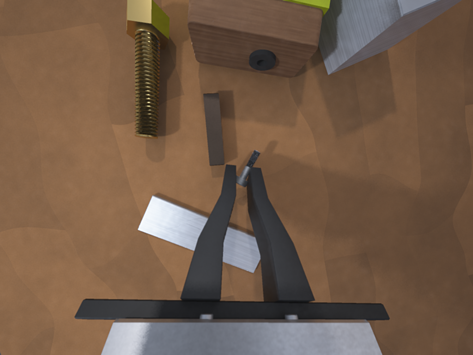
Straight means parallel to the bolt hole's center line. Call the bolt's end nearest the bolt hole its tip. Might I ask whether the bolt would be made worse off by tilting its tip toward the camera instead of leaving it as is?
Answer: No
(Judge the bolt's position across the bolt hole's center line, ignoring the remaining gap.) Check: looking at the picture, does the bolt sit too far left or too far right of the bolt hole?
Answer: Too far right
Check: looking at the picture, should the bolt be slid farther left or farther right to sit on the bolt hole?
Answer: Farther left
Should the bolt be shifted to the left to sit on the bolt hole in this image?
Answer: Yes
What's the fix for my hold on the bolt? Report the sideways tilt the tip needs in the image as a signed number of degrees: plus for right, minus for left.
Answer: -23°
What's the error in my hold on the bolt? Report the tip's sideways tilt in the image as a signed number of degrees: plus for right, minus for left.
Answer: 23°
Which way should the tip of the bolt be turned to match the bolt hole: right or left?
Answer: Left
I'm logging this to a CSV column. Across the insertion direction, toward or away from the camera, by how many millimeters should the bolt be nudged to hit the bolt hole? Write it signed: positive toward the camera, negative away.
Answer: 6.9
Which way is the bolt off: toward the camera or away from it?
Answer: Away from the camera, 6.9 mm.
